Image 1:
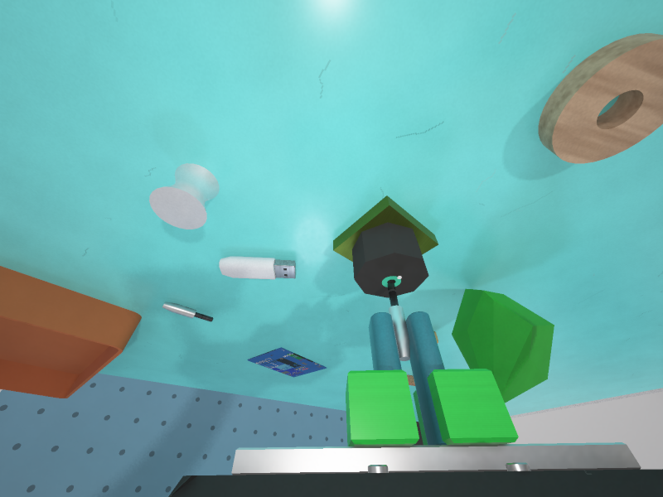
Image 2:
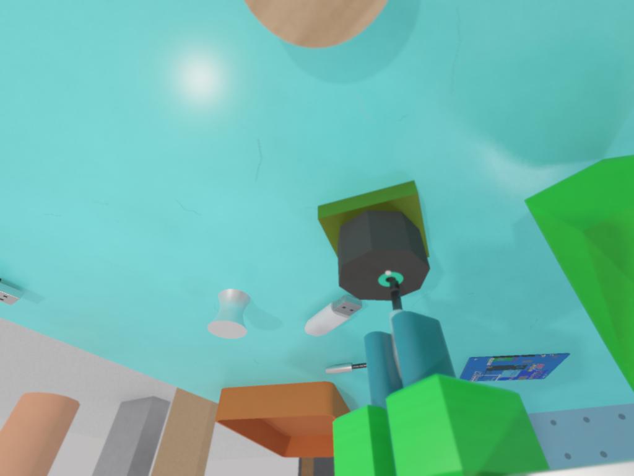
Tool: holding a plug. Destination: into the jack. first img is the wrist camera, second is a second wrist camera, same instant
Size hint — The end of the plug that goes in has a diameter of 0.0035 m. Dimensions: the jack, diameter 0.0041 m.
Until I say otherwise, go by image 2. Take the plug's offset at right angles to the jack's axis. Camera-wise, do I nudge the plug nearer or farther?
nearer
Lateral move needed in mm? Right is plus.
-1.0 mm
